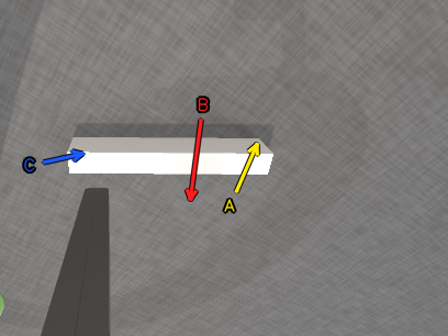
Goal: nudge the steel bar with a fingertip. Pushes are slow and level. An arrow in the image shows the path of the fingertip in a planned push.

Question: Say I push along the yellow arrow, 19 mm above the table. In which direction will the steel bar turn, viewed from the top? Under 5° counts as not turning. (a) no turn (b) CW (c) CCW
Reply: c

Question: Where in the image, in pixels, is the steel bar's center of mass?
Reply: (167, 155)

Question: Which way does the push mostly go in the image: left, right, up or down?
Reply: up

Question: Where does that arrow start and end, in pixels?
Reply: From (236, 191) to (256, 144)
